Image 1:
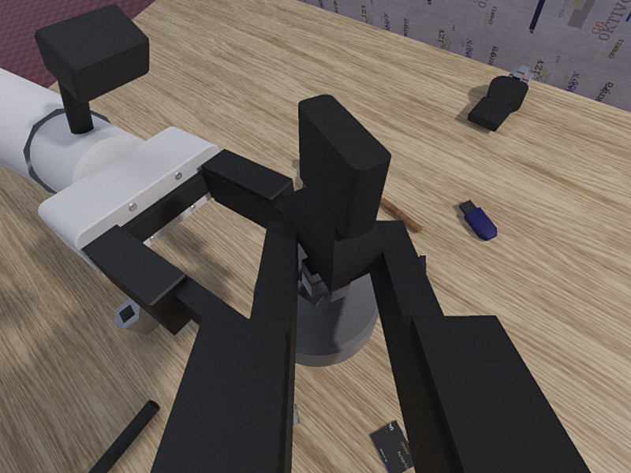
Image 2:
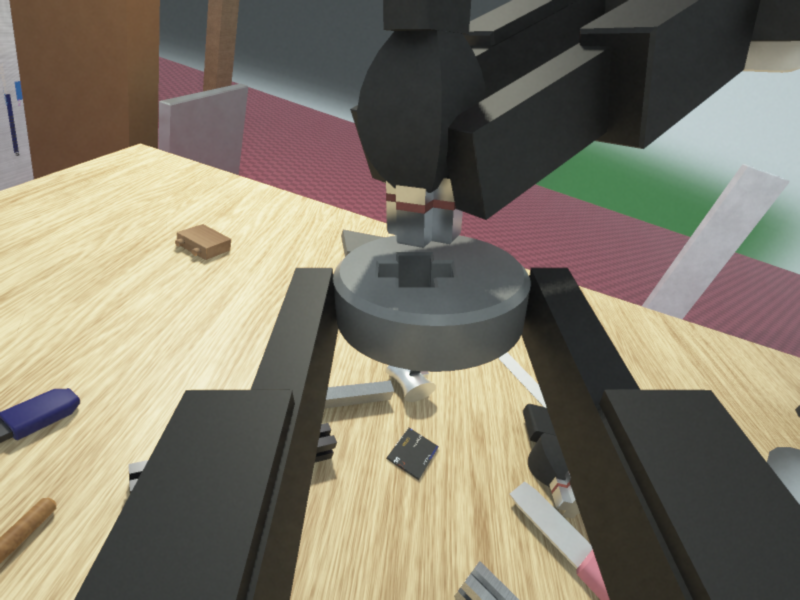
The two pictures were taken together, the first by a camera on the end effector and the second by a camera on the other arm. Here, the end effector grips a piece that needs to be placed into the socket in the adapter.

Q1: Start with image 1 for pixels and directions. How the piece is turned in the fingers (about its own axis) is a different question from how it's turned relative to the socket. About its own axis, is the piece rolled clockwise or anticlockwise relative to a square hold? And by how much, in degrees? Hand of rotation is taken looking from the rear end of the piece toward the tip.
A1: 27 degrees anticlockwise
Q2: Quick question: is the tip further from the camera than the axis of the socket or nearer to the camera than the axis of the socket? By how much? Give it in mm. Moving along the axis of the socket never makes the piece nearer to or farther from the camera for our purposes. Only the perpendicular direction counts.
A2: 5 mm nearer
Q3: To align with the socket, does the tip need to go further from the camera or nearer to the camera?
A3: further
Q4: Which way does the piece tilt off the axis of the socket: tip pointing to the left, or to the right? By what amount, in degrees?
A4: 1 degree left
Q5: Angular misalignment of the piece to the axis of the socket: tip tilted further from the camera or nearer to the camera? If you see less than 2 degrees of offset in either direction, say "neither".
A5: neither
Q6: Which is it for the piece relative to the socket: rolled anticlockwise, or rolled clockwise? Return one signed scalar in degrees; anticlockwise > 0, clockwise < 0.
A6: -25
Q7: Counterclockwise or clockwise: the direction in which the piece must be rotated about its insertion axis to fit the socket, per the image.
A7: counterclockwise
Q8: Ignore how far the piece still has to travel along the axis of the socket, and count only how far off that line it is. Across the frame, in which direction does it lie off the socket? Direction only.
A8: right
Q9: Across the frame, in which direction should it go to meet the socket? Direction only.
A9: left
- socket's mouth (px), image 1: (320, 281)
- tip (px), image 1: (327, 280)
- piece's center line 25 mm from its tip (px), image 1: (330, 249)
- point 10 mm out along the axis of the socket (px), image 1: (321, 269)
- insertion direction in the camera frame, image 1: [0.00, 0.62, 0.79]
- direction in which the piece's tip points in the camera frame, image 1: [-0.02, 0.60, 0.80]
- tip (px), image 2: (423, 234)
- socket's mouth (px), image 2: (415, 268)
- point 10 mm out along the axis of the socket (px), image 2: (416, 238)
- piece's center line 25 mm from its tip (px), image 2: (426, 150)
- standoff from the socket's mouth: 9 mm
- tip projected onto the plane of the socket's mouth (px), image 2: (422, 261)
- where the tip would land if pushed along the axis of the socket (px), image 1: (326, 290)
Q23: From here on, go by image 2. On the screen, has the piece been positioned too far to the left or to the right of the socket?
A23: It has been positioned too far to the right.
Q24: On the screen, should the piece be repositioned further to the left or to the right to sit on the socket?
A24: It should be repositioned further to the left.
